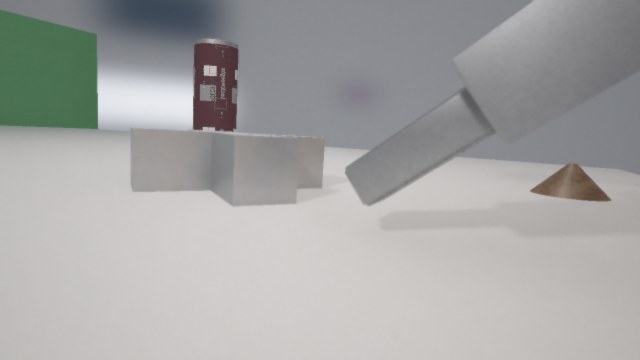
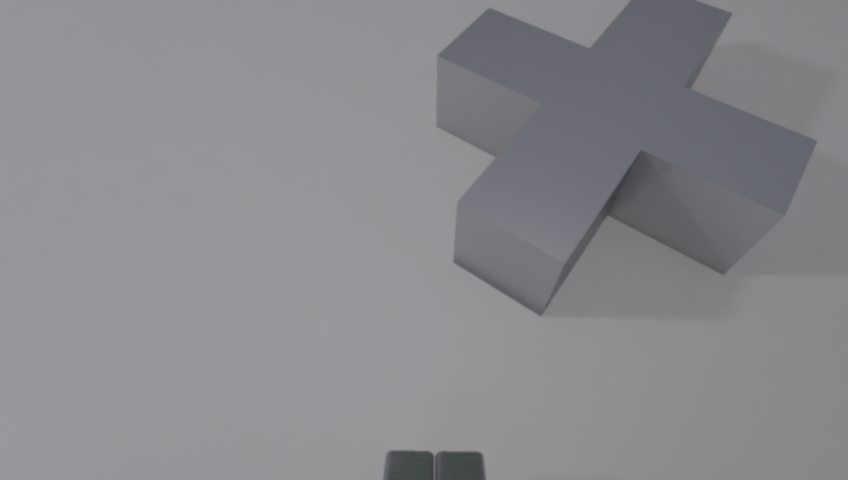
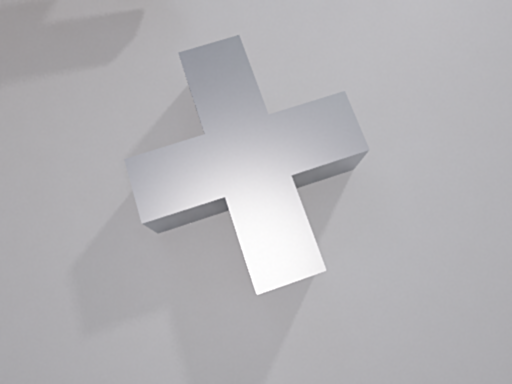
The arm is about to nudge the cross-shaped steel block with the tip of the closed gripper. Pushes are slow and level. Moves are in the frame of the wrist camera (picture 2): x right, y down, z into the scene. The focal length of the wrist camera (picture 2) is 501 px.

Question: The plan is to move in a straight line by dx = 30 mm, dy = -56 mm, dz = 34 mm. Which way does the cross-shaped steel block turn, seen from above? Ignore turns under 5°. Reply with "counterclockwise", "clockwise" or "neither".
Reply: neither

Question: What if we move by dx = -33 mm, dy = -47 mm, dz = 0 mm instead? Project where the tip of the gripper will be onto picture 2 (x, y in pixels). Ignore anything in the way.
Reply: (275, 244)
